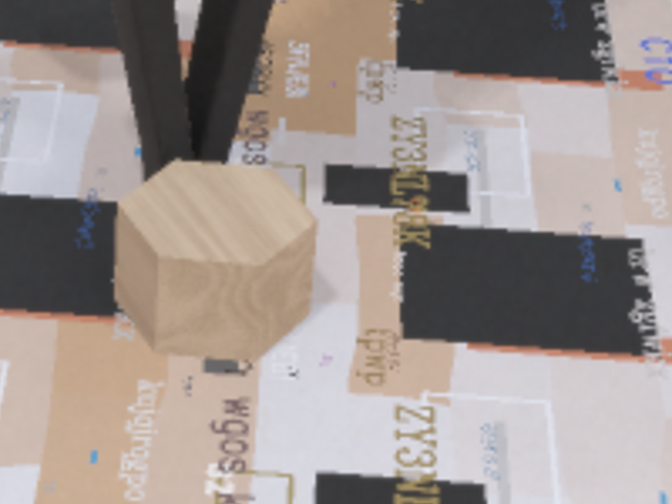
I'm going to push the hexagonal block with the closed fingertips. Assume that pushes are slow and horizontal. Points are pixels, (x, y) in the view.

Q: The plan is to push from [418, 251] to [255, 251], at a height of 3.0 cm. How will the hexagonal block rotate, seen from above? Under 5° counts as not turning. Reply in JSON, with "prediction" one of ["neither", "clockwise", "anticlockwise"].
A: {"prediction": "clockwise"}
